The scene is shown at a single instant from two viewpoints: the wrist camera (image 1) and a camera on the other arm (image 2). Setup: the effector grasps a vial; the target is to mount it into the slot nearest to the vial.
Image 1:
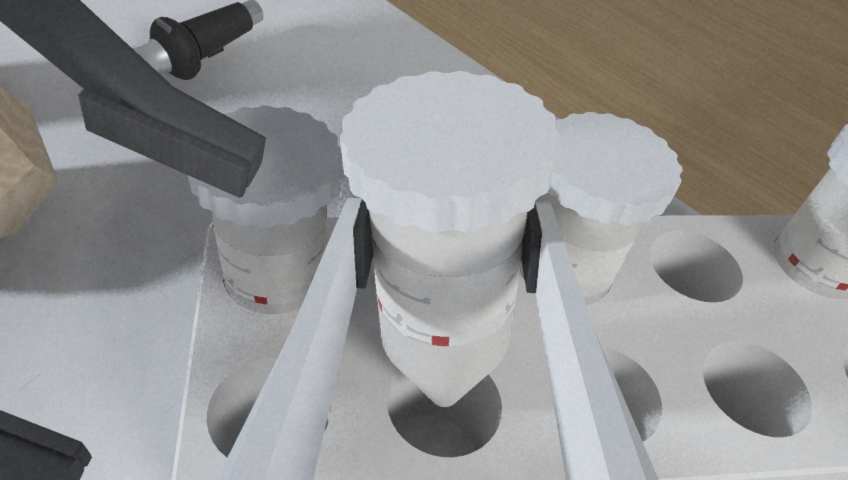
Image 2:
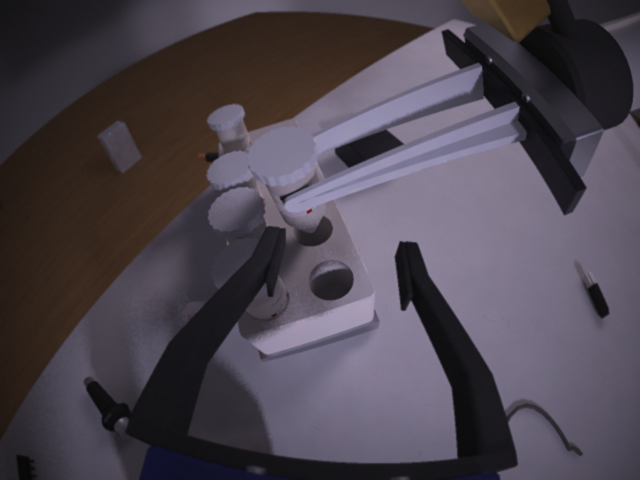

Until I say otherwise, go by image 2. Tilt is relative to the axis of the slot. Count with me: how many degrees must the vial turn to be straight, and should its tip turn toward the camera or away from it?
7 degrees, toward the camera.
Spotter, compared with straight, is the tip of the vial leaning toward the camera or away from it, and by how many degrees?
Away from the camera, 7°
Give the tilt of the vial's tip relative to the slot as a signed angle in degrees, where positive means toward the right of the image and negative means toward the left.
+3°
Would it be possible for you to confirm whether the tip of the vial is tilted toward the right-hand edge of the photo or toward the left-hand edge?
It is tilted toward the right-hand edge.
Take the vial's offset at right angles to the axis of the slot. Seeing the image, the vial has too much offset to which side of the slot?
The left
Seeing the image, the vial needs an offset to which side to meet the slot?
The right
